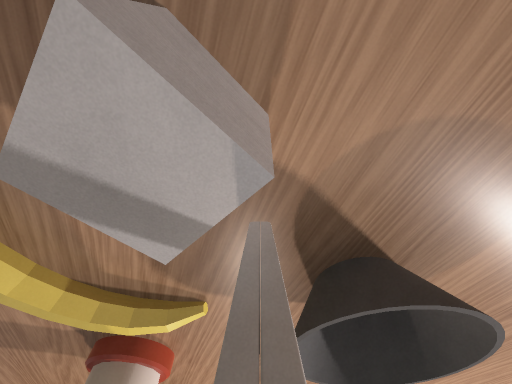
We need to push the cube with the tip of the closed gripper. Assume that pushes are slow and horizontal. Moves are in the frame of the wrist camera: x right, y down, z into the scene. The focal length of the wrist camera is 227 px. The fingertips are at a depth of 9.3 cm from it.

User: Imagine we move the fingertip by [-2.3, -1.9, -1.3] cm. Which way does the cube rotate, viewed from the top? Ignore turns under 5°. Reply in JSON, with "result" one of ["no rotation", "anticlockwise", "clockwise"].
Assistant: {"result": "no rotation"}
